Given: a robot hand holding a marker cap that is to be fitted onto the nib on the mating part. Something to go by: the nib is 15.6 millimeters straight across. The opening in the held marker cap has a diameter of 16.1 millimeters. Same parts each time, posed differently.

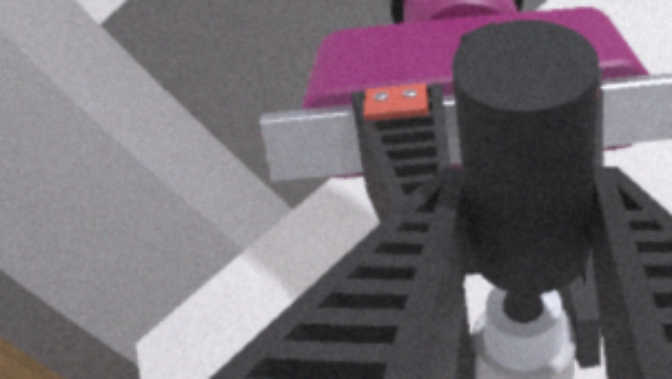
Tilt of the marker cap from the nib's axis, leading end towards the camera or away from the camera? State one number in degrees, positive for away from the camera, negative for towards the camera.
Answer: -2
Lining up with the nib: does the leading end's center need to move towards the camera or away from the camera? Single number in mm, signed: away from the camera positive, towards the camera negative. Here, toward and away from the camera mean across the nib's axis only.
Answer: +1.0
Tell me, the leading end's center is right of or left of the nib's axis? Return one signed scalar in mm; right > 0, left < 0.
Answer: +1.4
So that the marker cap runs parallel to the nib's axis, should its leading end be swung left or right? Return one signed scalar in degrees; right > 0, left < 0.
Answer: -1
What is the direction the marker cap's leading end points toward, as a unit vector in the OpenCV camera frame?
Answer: [0.02, 0.76, 0.65]

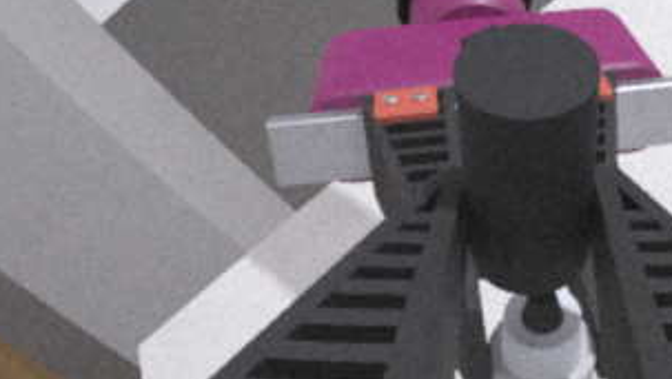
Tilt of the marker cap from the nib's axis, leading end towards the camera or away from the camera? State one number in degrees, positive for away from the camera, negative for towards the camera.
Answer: 0
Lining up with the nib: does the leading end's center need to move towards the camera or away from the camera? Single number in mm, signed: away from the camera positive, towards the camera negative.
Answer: -3.4
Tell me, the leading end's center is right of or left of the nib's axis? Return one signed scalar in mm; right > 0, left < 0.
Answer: -2.1
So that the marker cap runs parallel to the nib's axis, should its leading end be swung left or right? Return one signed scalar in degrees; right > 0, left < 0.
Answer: 0
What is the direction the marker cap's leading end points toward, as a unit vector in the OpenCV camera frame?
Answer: [0.01, 0.74, 0.68]

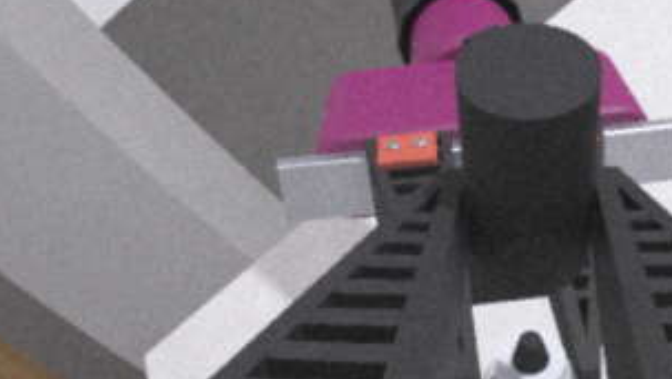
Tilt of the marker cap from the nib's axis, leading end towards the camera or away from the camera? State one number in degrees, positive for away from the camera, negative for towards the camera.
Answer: 0
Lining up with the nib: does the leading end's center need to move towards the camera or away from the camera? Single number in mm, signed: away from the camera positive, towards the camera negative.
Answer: 0.0
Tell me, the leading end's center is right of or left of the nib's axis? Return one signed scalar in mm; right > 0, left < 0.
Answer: 0.0
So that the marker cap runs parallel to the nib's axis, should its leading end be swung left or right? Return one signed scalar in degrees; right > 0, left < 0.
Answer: 0
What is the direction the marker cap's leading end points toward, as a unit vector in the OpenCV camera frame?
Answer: [0.00, 0.74, 0.68]

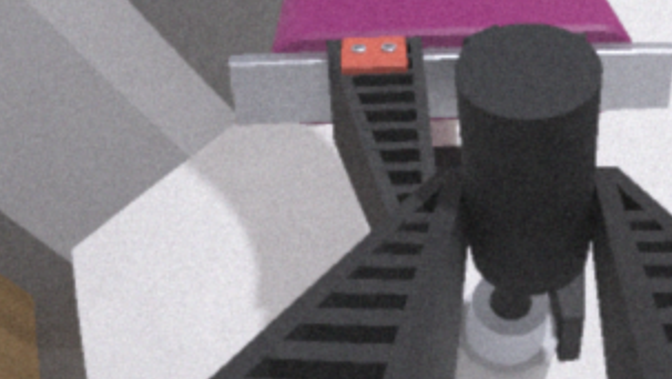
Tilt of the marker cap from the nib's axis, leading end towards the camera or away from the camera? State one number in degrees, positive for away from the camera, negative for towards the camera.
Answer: -5
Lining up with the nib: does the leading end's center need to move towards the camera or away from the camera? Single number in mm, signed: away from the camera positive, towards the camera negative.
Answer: -2.3
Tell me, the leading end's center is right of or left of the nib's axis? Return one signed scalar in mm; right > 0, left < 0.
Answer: +1.5
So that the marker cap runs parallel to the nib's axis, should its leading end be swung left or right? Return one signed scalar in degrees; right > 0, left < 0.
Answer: -7
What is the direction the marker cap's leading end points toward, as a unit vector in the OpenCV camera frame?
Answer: [0.00, 0.74, 0.68]

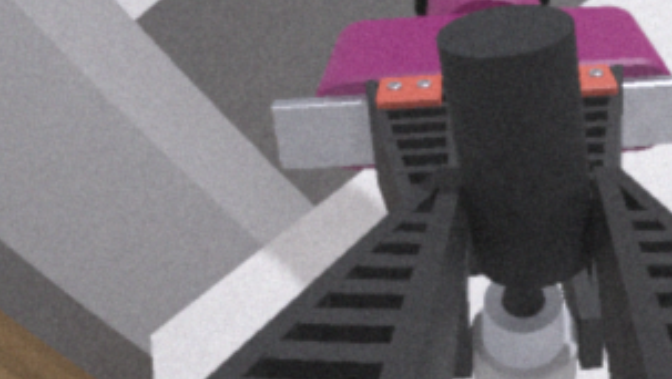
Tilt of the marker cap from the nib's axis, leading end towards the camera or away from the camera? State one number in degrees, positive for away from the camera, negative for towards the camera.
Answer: -16
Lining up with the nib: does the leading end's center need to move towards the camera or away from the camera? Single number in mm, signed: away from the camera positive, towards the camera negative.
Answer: -0.1
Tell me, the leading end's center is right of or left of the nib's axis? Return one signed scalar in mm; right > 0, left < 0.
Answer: +2.1
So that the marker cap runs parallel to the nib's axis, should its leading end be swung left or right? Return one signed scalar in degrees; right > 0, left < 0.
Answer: -6
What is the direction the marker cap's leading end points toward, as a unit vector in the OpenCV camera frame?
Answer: [0.11, 0.89, 0.44]

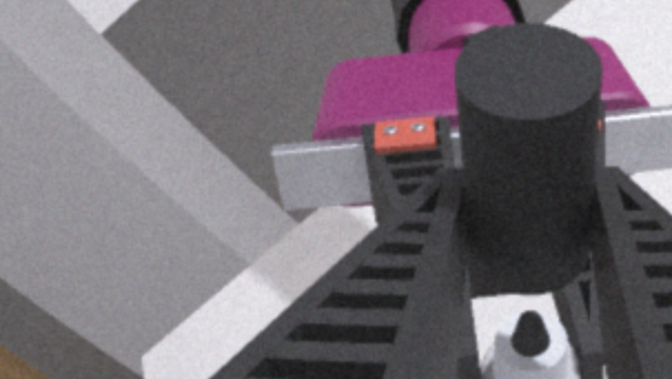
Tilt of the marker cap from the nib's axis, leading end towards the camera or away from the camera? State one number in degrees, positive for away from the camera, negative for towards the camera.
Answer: +1
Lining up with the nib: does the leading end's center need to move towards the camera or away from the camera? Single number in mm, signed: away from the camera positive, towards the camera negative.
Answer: +0.2
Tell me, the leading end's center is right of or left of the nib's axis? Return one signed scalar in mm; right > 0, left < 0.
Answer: 0.0
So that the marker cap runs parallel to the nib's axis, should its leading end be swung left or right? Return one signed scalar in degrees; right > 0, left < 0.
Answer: 0
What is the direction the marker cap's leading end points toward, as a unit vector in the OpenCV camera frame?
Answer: [0.00, 0.74, 0.68]

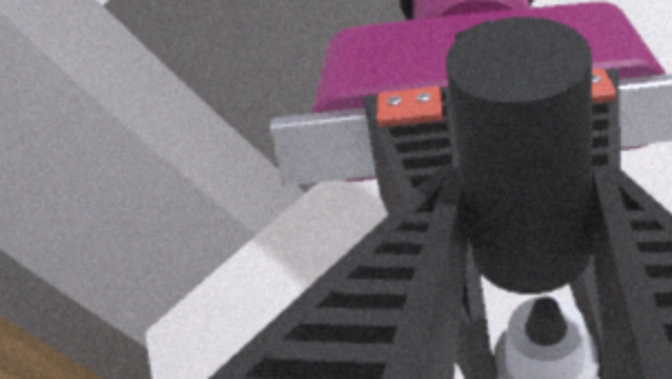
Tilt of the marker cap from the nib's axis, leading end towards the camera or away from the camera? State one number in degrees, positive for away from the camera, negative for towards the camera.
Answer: -6
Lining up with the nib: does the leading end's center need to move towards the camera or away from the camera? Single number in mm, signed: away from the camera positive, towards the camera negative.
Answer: -4.0
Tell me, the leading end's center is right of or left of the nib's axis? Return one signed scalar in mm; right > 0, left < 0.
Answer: -2.3
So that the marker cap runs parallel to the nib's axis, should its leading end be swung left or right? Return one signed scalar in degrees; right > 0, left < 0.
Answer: -2
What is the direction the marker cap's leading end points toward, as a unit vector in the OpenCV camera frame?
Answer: [0.05, 0.78, 0.62]
